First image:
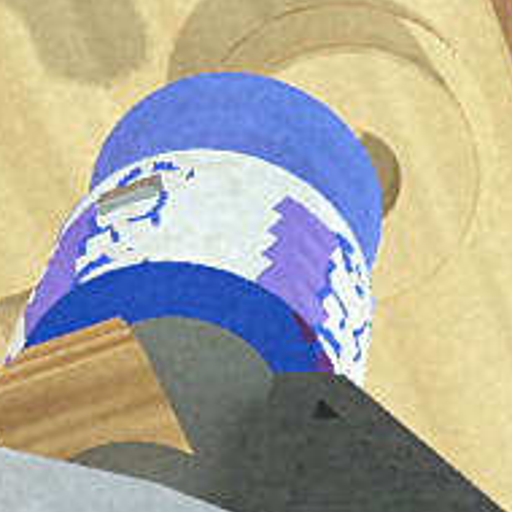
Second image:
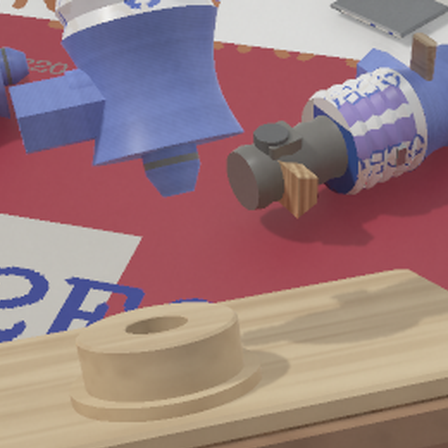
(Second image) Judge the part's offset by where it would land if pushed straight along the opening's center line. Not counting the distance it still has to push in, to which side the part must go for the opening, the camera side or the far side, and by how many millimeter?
To the camera side, 6.8 mm.
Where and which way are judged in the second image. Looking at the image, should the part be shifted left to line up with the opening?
Yes
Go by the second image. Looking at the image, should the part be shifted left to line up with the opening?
Yes
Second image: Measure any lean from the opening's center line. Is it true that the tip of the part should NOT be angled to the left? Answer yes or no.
no
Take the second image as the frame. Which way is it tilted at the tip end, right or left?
right
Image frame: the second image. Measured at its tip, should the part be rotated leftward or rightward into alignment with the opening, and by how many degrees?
Leftward, 4°
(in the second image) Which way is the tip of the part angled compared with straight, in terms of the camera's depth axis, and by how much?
Toward the camera, 8°
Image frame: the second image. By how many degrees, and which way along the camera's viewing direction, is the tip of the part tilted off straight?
8° toward the camera
